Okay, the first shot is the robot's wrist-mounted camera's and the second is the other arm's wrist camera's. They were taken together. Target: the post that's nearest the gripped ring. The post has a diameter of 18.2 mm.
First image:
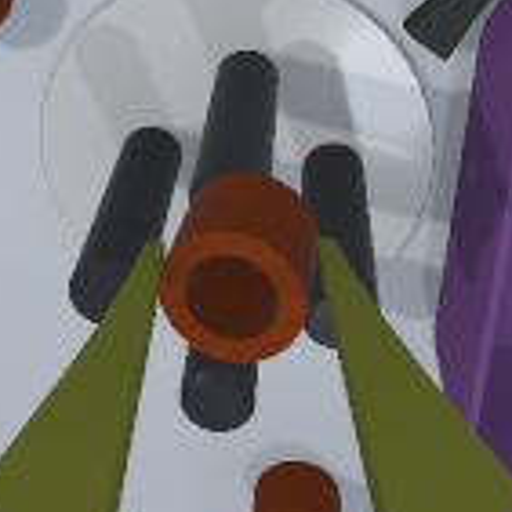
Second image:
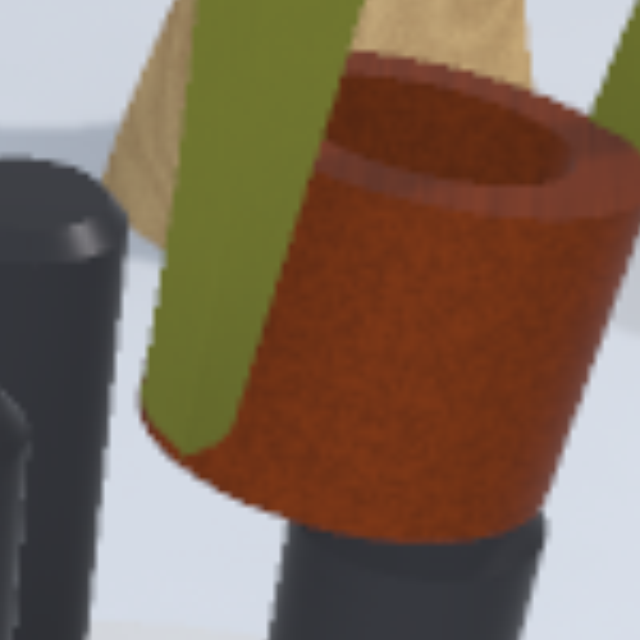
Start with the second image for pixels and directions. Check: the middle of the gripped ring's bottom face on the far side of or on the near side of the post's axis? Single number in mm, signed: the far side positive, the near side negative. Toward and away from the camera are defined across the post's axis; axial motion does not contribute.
-1.5
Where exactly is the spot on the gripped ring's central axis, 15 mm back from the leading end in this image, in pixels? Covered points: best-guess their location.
x=402, y=228
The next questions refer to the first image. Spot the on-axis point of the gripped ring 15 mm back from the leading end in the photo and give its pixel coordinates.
x=237, y=276
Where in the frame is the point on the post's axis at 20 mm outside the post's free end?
x=219, y=267
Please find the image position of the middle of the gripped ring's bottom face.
x=251, y=231
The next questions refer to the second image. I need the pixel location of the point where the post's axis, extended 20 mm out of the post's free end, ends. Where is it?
x=482, y=209
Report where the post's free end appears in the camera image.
x=423, y=487
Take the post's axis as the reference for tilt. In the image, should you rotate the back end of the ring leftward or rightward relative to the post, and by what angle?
Leftward, 5.2°
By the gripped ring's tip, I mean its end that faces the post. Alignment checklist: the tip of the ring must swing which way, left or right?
right
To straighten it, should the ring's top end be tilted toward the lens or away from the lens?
Toward the lens, 5.0 degrees.
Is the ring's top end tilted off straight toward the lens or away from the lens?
Away from the lens, 5.0 degrees.
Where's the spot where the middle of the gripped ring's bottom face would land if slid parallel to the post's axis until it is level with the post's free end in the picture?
x=334, y=484
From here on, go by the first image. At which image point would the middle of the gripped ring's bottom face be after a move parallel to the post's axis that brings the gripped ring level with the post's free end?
x=252, y=222
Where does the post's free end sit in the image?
x=228, y=207
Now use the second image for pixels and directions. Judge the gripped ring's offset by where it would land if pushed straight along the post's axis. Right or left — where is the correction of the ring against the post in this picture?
Right
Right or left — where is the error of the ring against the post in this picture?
Left
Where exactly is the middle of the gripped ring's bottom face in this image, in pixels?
x=341, y=442
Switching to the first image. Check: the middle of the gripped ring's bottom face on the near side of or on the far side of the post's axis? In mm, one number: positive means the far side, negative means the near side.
2.9
